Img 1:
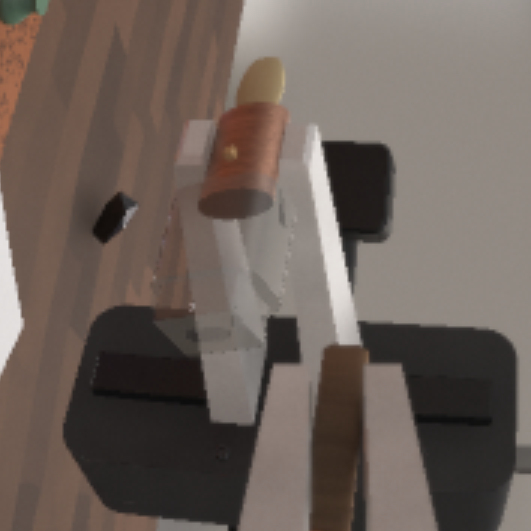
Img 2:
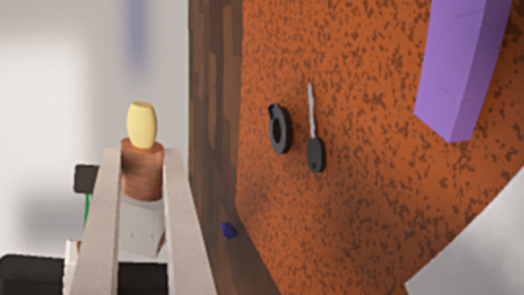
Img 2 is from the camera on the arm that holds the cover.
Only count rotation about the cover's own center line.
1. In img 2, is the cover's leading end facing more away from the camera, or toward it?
away
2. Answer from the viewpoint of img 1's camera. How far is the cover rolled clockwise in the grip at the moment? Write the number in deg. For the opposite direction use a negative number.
-20.4
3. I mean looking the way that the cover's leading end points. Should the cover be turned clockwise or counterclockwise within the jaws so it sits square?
counterclockwise
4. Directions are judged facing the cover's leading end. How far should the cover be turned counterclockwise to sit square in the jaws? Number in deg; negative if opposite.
-20.4
